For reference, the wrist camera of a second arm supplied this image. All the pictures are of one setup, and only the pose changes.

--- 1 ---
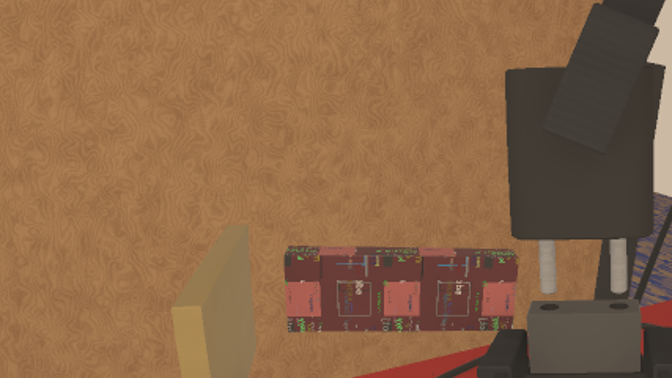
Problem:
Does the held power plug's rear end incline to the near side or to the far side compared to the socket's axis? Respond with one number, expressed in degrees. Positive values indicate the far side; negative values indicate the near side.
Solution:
0
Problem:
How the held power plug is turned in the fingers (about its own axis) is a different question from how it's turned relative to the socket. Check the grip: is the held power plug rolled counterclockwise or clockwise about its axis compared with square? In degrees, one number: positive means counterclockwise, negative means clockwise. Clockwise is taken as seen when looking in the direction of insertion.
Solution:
0
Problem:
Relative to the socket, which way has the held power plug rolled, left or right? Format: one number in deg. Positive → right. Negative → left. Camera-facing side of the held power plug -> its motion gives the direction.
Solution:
0
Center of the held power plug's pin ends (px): [583, 292]
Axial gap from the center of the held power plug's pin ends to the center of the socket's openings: 4 mm

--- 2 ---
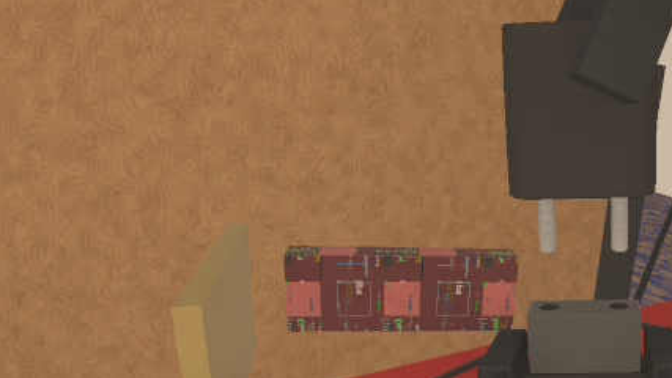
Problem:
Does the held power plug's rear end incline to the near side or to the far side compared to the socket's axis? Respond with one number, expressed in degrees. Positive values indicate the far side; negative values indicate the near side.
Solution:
-6
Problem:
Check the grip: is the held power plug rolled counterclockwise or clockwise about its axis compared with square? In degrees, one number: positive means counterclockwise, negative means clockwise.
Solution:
-21
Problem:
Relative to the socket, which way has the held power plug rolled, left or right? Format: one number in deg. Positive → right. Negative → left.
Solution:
1
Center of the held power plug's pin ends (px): [583, 250]
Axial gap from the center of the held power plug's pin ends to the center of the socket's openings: 16 mm

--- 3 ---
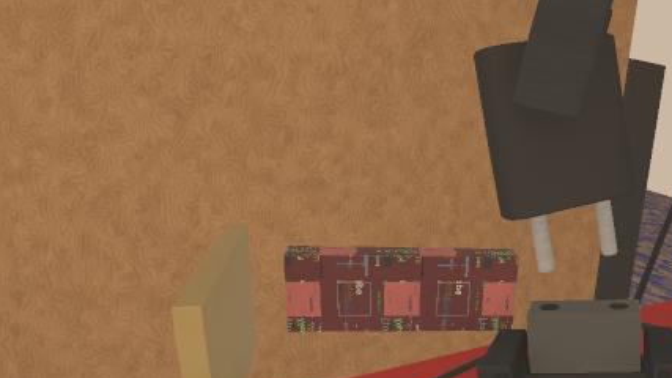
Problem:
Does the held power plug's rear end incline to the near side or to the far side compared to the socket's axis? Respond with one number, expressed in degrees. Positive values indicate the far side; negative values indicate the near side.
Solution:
1
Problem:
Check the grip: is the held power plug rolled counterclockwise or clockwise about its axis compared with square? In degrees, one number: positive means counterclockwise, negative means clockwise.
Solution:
27
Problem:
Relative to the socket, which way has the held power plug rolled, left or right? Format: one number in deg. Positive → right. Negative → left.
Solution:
27
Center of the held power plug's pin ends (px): [579, 262]
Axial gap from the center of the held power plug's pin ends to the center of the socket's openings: 12 mm

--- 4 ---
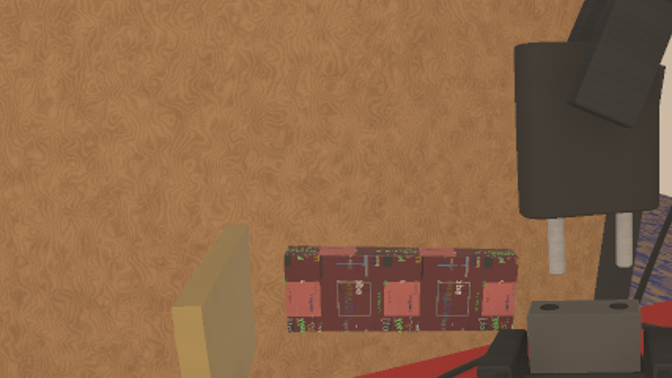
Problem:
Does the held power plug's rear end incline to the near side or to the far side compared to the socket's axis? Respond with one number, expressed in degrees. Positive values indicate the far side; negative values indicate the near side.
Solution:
0
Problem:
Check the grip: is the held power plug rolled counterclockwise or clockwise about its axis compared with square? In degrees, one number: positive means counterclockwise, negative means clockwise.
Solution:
0
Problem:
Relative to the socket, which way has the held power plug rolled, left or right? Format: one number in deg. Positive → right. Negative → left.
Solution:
19
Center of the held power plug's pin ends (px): [591, 269]
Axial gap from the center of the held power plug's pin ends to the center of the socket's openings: 10 mm

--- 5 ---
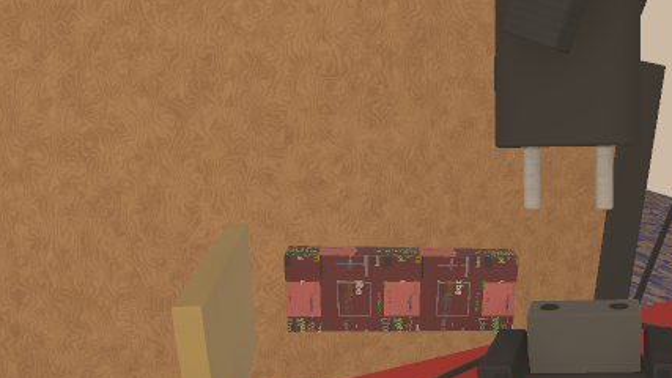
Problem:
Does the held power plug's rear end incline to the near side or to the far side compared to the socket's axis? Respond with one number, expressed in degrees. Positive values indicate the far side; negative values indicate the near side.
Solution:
6
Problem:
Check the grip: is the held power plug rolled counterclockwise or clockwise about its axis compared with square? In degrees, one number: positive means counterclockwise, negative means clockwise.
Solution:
18
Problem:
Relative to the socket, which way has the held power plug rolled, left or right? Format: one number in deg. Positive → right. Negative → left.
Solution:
-8
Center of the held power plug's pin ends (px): [568, 209]
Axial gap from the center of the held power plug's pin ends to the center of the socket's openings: 27 mm

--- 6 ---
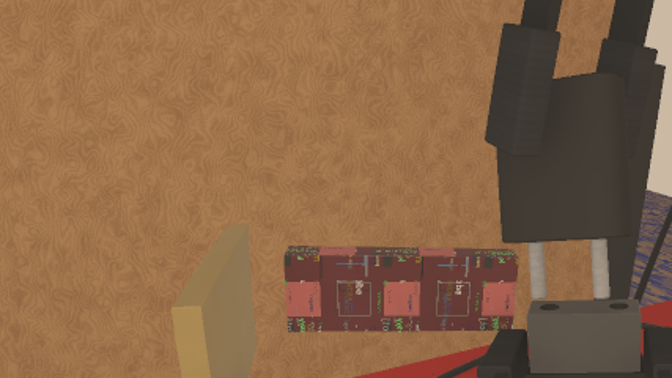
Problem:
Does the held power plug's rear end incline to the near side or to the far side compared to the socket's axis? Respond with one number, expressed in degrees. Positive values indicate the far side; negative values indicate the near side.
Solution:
12
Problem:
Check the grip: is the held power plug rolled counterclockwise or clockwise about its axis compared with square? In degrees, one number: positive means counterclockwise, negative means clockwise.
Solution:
30
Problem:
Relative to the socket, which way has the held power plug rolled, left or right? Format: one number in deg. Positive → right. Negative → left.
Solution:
-21
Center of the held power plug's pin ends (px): [570, 298]
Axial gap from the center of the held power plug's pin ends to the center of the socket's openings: 2 mm

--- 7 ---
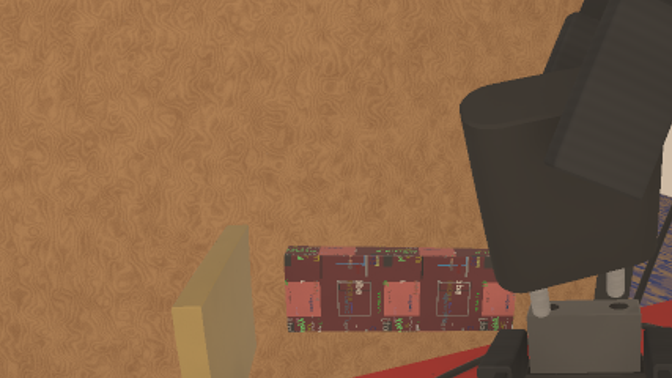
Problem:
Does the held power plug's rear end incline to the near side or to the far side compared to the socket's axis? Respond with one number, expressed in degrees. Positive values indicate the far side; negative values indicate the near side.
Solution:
-31
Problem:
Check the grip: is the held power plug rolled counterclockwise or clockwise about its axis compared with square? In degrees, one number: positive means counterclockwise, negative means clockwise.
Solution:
-3
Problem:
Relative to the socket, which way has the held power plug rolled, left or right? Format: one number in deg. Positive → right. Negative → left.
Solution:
17
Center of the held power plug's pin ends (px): [579, 301]
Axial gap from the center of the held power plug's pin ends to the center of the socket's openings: 7 mm

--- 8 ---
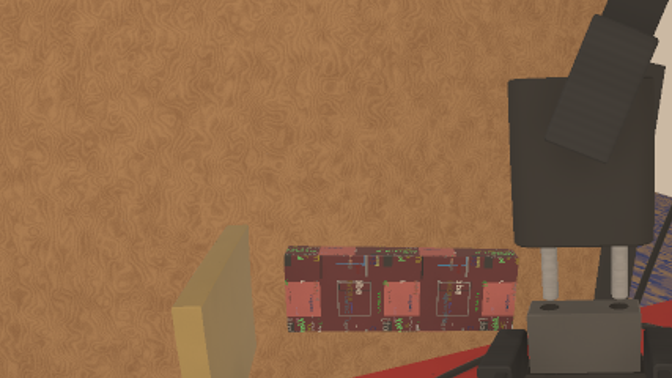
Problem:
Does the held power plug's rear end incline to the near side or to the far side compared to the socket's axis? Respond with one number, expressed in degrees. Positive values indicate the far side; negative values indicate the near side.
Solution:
0
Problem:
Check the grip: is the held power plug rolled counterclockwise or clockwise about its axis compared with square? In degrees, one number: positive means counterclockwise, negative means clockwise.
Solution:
0
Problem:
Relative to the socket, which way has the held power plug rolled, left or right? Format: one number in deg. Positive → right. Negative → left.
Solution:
0
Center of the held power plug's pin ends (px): [585, 298]
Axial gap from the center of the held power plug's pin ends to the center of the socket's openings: 2 mm
